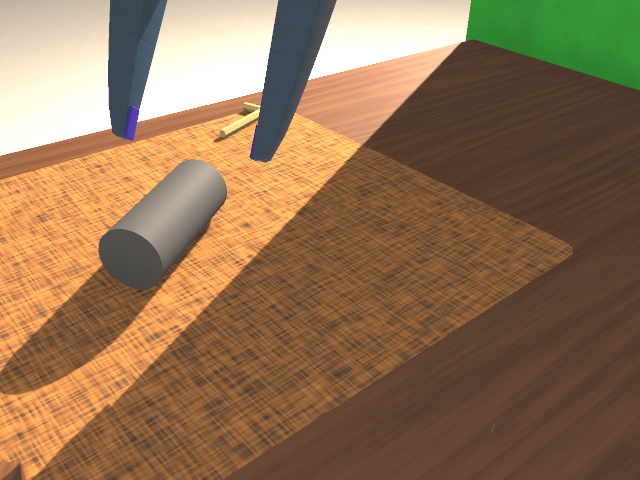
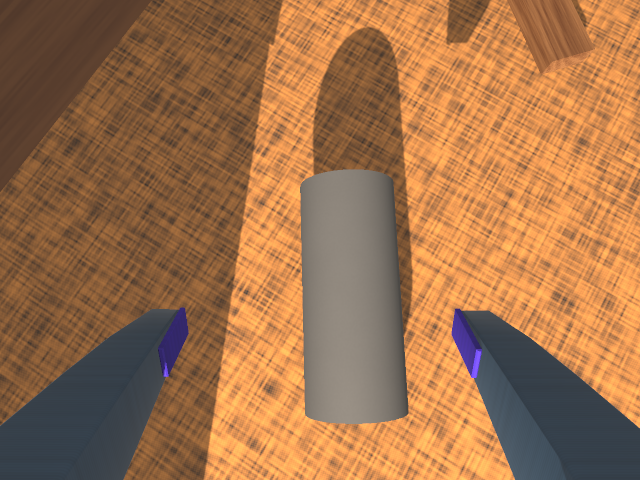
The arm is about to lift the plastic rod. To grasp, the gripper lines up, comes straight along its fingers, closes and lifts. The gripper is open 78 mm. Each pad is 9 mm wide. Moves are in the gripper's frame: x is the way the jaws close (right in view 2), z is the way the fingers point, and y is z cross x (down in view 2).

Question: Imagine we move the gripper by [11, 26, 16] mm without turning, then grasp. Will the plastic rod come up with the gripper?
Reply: No

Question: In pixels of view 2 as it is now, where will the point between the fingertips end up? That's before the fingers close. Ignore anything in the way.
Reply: [352, 357]
